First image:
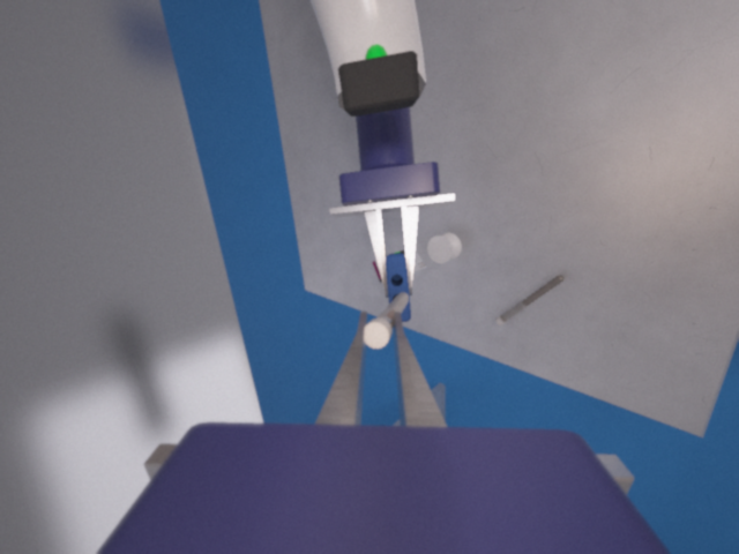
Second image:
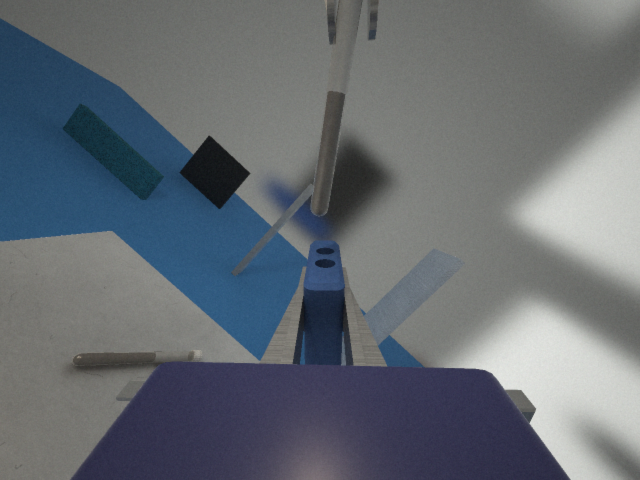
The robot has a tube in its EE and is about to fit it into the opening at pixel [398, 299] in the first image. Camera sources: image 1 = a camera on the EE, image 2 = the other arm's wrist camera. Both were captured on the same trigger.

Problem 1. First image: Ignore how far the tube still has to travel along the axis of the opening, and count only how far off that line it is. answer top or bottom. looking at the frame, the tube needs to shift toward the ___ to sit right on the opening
bottom

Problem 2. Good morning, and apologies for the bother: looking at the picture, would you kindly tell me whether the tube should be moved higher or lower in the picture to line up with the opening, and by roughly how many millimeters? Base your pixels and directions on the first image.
Lower, by 6.0 mm

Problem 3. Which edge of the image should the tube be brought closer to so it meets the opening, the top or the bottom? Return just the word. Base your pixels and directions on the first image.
bottom

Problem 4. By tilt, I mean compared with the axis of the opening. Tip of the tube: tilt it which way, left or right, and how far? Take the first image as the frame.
8° to the left

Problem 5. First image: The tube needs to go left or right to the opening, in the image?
Left

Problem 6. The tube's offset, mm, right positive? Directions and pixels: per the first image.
3.6 mm
